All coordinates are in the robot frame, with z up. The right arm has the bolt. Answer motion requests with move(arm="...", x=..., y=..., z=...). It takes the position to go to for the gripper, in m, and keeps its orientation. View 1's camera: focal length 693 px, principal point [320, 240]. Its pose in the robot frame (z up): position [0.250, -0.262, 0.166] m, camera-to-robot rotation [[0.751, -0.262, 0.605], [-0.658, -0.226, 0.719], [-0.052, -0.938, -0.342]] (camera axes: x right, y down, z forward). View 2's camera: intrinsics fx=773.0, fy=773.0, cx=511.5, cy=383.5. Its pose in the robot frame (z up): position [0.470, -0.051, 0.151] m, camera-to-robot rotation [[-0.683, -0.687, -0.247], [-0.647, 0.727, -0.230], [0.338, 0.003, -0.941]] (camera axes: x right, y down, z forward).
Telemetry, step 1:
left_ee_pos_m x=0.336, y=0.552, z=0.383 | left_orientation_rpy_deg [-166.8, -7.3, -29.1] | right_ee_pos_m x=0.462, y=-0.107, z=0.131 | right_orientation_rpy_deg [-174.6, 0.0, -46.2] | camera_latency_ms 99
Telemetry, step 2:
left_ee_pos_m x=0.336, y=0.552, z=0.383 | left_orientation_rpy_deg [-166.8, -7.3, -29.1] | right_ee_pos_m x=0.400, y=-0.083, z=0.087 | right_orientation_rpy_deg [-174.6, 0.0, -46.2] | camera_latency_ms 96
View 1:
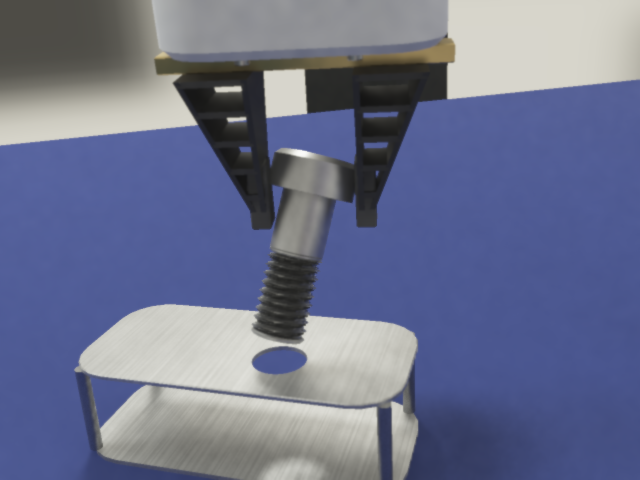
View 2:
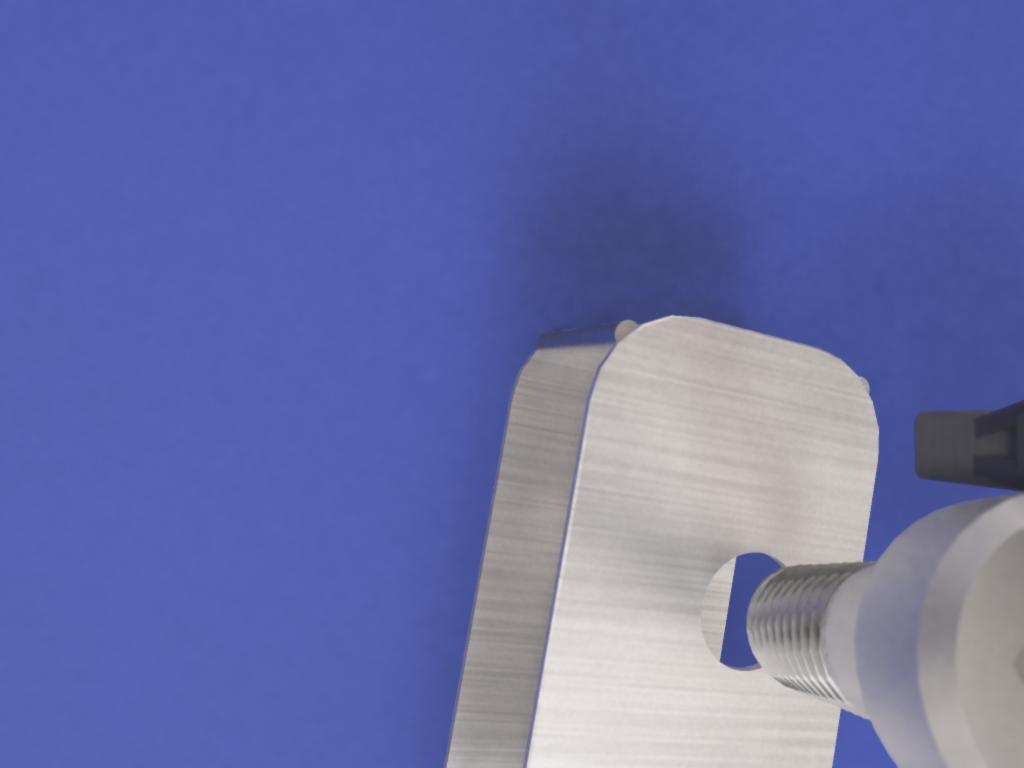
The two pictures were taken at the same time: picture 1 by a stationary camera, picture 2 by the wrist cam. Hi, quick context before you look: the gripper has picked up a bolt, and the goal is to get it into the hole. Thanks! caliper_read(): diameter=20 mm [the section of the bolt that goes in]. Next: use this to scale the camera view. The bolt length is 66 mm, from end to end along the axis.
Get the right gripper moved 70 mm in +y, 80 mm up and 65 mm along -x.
move(arm="right", x=0.335, y=-0.013, z=0.167)
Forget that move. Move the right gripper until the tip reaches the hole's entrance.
move(arm="right", x=0.401, y=-0.081, z=0.076)
